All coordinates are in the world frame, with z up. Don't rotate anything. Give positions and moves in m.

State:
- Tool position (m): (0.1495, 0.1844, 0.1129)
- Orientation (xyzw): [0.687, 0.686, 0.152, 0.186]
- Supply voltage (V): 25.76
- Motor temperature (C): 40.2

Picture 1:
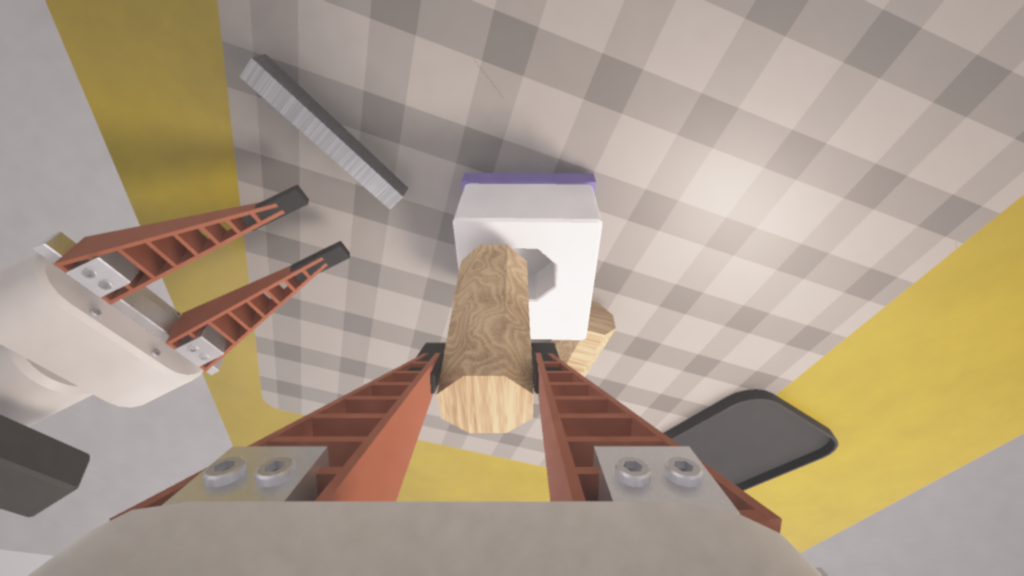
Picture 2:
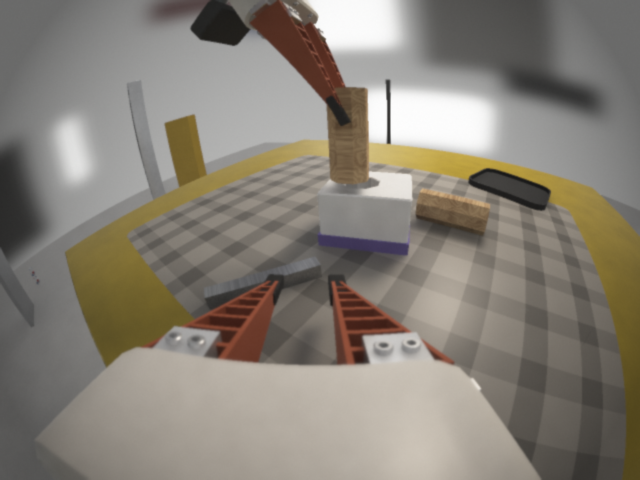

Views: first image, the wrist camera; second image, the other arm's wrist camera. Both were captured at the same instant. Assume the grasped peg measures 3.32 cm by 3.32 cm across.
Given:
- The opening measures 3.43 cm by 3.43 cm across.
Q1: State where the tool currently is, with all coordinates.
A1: (0.1495, 0.1844, 0.1129)
